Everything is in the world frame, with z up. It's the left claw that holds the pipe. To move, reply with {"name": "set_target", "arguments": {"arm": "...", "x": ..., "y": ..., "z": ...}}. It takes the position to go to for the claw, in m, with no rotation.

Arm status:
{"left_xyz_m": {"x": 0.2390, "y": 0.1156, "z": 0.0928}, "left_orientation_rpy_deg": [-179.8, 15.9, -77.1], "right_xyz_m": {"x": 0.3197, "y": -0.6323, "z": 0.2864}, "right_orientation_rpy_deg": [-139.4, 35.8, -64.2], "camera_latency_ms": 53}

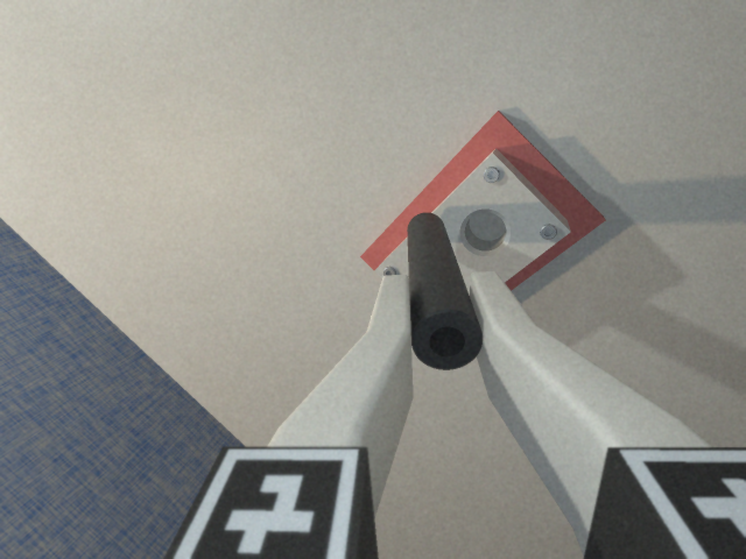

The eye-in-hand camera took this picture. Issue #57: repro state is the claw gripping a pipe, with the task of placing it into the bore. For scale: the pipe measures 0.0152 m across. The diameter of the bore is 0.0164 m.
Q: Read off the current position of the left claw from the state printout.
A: {"x": 0.2390, "y": 0.1156, "z": 0.0928}

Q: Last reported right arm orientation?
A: [-139.4, 35.8, -64.2]
